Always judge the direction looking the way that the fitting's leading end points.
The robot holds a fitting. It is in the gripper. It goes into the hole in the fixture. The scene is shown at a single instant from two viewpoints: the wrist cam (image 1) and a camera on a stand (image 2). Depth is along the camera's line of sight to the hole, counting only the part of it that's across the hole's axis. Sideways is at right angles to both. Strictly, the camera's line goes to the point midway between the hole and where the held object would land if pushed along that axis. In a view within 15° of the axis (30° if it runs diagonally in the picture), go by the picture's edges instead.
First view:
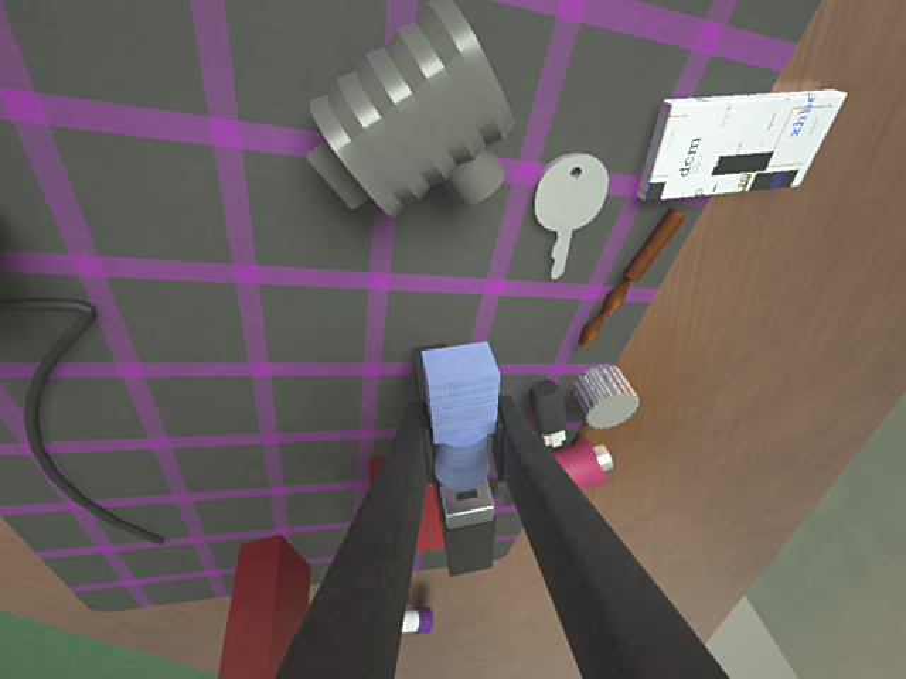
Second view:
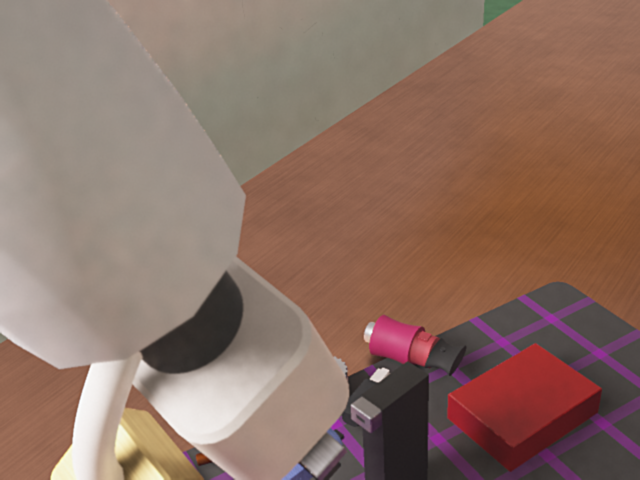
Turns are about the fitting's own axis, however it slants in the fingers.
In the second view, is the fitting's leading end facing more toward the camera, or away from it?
away

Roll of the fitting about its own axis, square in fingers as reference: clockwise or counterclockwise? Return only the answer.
counterclockwise
